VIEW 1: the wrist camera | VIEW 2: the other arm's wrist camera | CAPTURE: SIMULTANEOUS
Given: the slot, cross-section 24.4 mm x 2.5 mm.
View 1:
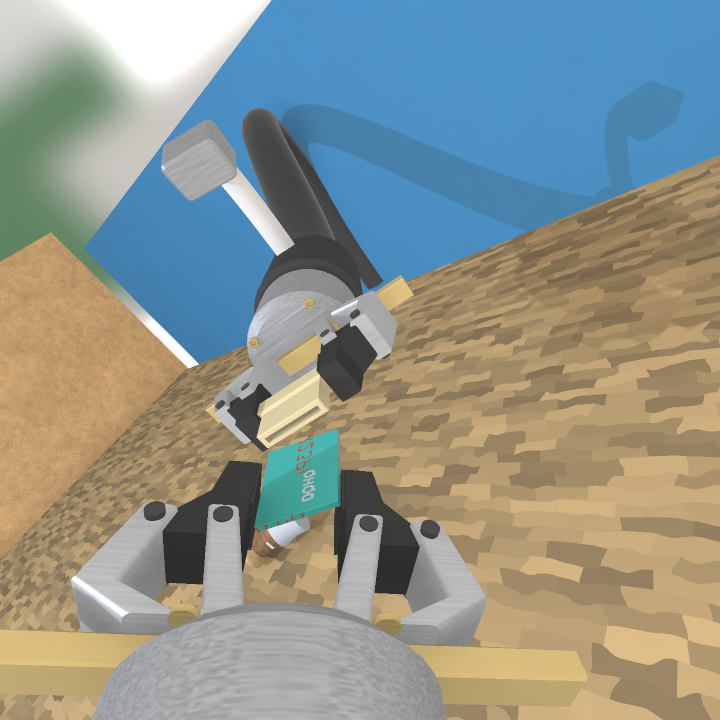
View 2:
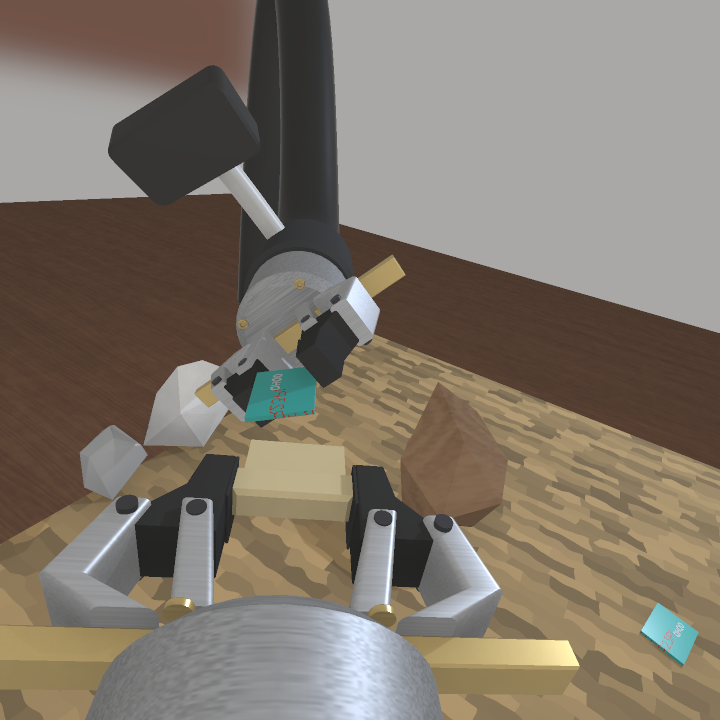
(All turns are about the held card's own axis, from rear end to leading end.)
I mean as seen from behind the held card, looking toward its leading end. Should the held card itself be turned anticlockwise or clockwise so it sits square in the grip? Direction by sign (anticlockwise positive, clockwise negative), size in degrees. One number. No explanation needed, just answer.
-28.8
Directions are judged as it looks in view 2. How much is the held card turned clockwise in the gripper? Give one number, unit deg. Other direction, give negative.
28.8
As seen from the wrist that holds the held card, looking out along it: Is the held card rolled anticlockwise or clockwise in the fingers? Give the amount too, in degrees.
Anticlockwise, 28.8°
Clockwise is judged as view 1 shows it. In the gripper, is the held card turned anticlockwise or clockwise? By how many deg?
Anticlockwise, 28.8°
